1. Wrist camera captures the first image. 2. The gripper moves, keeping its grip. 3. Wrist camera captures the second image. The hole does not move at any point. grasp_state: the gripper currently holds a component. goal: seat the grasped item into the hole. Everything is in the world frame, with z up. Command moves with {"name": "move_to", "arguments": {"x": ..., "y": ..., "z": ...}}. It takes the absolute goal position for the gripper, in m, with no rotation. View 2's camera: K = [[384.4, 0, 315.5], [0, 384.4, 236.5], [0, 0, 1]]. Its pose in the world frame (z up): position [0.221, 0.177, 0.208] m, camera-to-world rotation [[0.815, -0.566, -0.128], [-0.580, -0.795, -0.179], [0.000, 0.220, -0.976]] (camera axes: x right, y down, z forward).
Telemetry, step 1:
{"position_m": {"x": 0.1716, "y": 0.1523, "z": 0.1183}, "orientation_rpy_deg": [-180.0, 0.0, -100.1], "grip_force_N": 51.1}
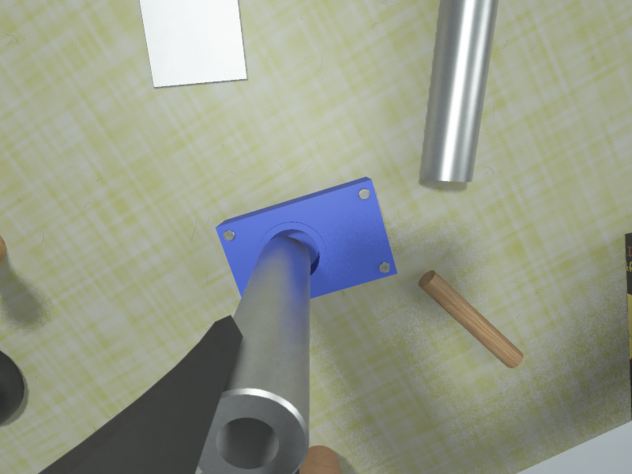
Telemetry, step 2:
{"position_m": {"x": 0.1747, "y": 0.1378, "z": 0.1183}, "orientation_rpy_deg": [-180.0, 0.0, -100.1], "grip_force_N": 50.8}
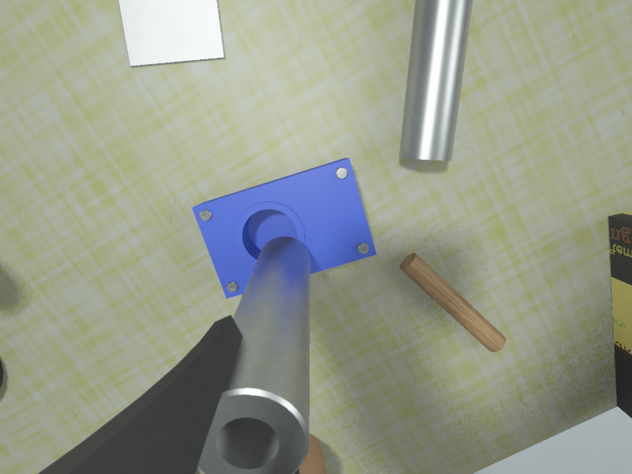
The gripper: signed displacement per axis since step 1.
{"x": 0.0031, "y": -0.0145, "z": 0.0000}
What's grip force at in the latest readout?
50.8 N
